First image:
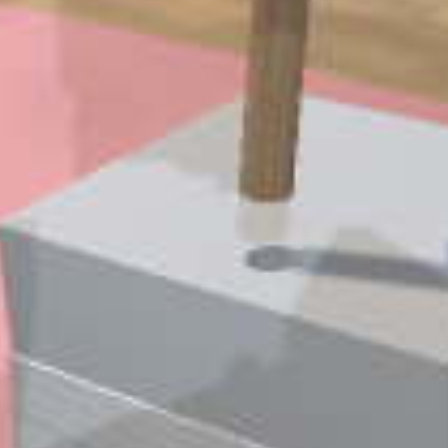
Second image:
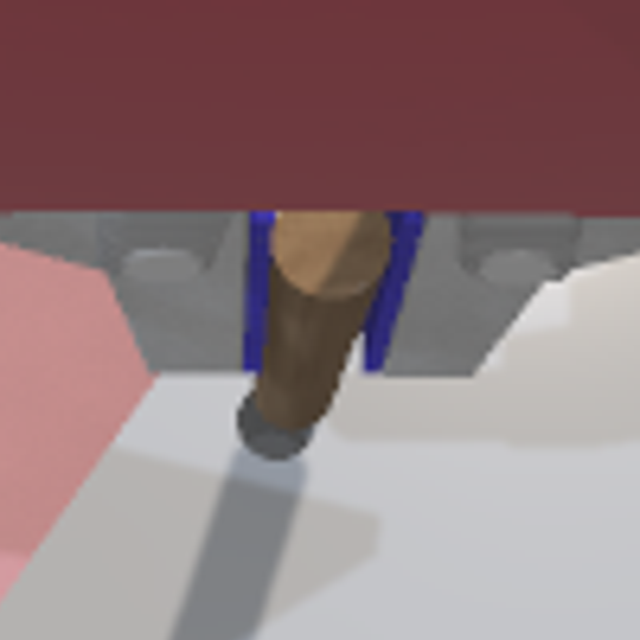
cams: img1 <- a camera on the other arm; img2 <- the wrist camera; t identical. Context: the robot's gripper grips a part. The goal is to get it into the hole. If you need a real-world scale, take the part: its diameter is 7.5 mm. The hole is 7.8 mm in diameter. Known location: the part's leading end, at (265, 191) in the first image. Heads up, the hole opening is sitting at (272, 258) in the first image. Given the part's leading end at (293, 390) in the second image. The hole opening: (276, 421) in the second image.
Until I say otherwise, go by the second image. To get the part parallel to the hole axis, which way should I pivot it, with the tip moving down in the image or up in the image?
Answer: down
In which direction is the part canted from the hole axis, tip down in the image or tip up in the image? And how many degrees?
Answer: 6.7 deg up
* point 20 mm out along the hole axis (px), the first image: (265, 121)
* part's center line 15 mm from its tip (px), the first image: (273, 86)
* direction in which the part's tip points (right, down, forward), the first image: [-0.09, 0.90, 0.43]
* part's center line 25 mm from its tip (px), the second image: (305, 343)
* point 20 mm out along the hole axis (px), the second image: (283, 364)
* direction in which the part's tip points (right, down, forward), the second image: [0.00, 0.02, 1.00]
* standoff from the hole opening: 9.5 mm
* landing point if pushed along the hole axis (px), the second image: (289, 416)
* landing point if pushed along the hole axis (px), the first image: (269, 254)
